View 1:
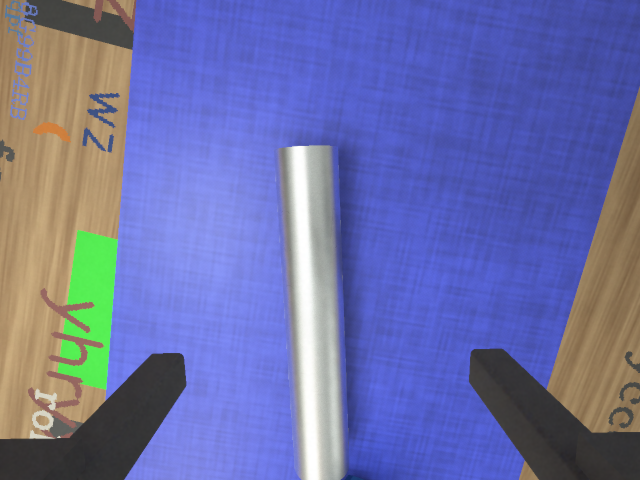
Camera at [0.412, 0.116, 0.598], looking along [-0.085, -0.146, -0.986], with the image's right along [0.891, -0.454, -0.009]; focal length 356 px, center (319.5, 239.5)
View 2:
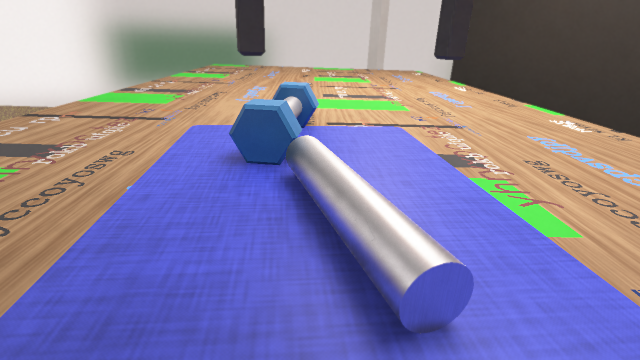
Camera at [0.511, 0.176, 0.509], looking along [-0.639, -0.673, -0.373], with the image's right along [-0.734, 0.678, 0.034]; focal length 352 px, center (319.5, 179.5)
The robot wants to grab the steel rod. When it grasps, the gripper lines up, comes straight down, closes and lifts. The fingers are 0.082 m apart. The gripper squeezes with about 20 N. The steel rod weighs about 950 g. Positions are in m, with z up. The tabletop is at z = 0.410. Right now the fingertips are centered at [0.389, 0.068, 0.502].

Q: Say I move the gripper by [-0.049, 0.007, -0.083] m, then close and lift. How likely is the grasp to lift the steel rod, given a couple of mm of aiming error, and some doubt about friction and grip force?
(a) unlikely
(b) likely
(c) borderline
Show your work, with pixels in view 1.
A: Open fingertips: [161, 314] and [314, 311]
Their height above the table: 0.008 m
Way in: a finger hits the steel rod at [317, 336].
Answer: a

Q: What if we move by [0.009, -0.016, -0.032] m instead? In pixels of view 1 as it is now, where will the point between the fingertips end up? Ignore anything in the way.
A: [366, 348]

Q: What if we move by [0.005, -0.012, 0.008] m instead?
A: [364, 409]

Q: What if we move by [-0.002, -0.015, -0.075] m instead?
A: [336, 315]
